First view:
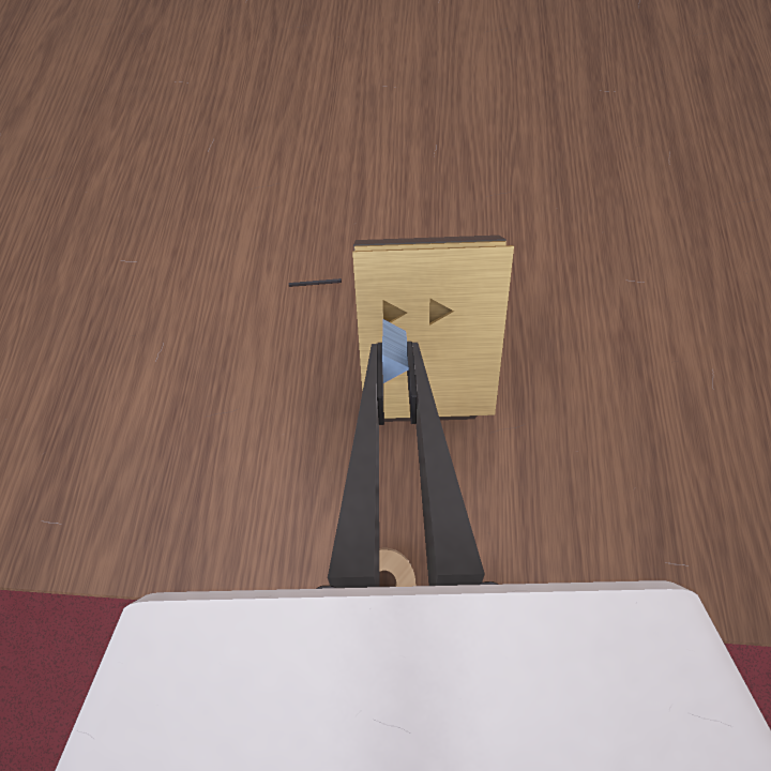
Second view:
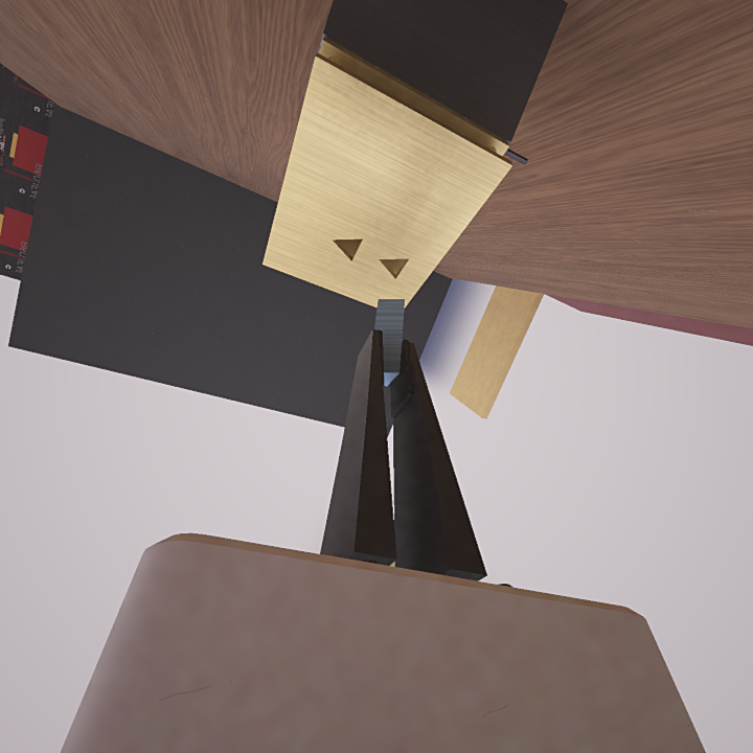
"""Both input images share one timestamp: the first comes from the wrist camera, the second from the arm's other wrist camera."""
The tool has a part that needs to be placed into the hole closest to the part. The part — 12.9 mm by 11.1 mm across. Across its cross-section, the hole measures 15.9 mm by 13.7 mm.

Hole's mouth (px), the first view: (391, 313)
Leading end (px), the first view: (390, 331)
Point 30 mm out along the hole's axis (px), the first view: (392, 333)
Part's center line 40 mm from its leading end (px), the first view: (392, 366)
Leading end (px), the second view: (392, 304)
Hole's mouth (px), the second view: (394, 266)
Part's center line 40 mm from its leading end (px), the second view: (385, 373)
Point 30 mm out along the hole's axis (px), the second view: (390, 308)
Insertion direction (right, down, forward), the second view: [0.09, -0.83, 0.54]
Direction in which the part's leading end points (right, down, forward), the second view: [0.09, -0.83, 0.54]
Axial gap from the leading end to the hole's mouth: 27 mm
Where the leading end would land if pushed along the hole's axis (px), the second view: (395, 266)
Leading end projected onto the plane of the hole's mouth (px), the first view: (390, 313)
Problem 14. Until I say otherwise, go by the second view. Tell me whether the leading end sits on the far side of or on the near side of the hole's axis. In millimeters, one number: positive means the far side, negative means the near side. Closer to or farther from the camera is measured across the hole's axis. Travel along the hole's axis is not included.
0
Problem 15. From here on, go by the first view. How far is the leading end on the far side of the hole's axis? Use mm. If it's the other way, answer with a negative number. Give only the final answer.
0
